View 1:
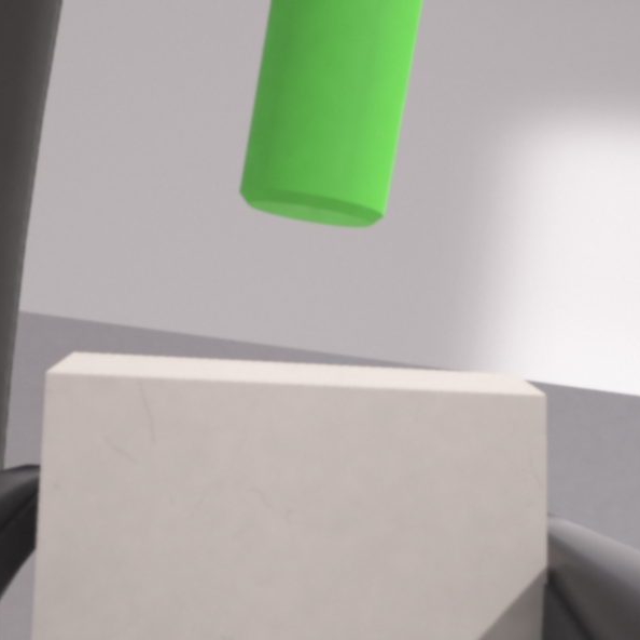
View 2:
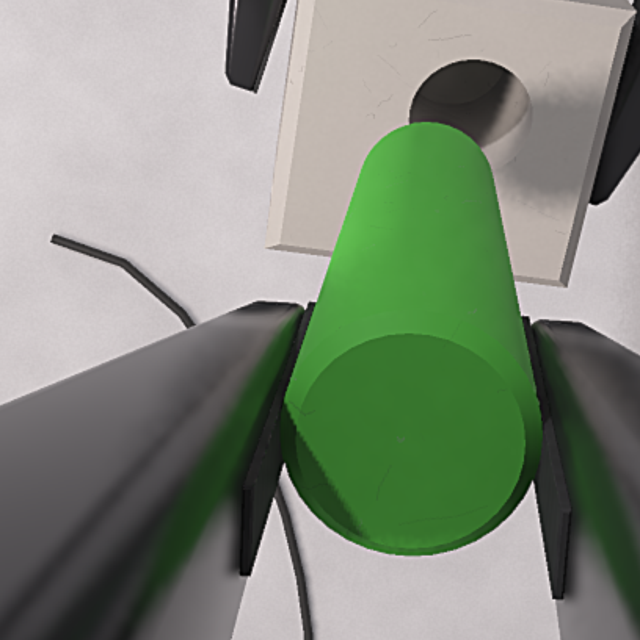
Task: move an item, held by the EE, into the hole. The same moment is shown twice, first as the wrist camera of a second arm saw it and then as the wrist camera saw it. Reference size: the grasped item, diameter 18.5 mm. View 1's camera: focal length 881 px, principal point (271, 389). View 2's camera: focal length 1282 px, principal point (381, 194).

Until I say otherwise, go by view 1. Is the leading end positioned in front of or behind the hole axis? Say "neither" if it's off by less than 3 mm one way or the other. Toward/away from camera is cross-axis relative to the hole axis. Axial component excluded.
Behind
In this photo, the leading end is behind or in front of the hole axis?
Behind
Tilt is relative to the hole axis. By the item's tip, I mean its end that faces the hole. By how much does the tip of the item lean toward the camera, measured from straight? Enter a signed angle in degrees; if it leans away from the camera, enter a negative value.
-10°
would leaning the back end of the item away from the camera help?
yes
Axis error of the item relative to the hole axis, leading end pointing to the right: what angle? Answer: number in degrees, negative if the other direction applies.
-8
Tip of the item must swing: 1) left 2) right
2
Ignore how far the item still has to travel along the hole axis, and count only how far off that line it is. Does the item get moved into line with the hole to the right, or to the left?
left
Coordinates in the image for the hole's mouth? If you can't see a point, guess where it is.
(247, 380)
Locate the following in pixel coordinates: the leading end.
(309, 215)
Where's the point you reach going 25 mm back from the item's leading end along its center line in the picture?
(344, 13)
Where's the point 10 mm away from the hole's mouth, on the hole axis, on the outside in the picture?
(249, 297)
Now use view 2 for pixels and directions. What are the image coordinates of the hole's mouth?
(470, 118)
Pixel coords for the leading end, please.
(426, 187)
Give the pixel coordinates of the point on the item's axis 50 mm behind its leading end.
(419, 289)
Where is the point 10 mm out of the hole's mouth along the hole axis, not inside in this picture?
(477, 143)
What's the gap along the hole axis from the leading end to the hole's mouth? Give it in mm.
21.7 mm
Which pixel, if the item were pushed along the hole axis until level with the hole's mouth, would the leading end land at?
(417, 129)
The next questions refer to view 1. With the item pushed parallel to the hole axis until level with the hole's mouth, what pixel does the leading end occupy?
(305, 385)
